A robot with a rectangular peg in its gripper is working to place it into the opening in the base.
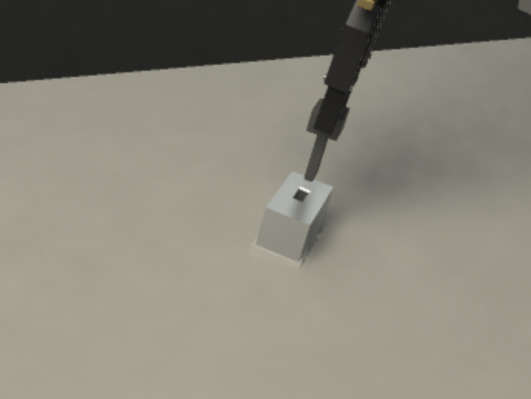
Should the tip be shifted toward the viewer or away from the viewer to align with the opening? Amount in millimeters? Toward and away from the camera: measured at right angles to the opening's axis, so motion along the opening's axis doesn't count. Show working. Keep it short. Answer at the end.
Tip at (310, 176), opening at (301, 194)
Gap along the axis ≈ 7.3 mm
Pushed straight in, it lands at (308, 184)
Its miss has a component of 11.6 px away from the viewer
Scale that way ≈ 0.68 px/mm
Offset = 11.6 / 0.68 = 17.1 mm
Answer: 17.1 mm toward
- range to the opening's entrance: 59.0 cm
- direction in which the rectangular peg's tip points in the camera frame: [-0.20, 0.81, 0.55]
